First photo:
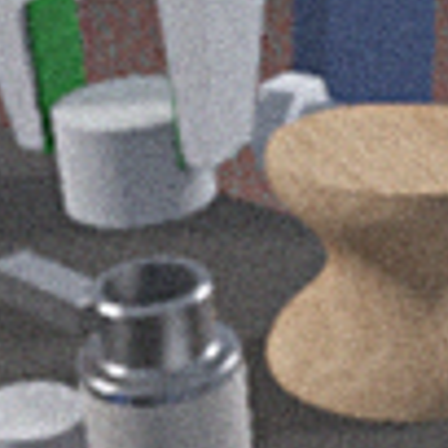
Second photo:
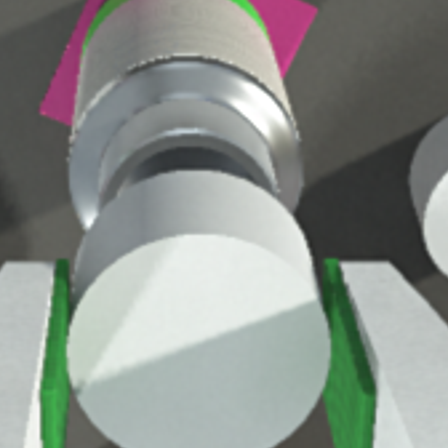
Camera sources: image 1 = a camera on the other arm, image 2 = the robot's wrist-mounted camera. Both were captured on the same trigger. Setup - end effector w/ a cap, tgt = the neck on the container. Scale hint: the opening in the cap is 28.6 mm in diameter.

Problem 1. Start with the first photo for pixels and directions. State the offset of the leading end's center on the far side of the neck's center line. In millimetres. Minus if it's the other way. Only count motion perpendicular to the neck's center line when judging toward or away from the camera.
+0.5

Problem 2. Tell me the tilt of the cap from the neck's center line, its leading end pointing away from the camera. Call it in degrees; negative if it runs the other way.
0
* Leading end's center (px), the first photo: (140, 196)
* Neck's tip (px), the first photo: (149, 283)
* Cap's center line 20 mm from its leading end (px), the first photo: (129, 108)
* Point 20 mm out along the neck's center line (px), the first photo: (138, 200)
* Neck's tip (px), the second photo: (189, 217)
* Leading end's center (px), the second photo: (192, 280)
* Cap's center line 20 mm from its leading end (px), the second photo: (198, 350)
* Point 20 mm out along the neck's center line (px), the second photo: (193, 274)
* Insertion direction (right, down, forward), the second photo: [0.00, -0.44, 0.90]
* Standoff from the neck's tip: 20.6 mm
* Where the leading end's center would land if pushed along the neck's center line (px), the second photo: (188, 221)
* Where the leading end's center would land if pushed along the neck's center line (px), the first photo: (151, 282)
